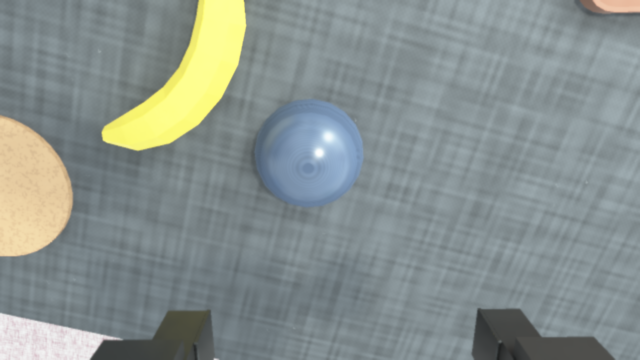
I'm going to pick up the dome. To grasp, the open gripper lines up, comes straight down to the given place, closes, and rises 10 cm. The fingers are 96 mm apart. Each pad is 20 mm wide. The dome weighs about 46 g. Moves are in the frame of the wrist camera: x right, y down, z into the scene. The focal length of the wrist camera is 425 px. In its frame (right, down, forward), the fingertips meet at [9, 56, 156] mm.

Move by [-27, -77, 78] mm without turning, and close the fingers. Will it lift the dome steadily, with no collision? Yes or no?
No
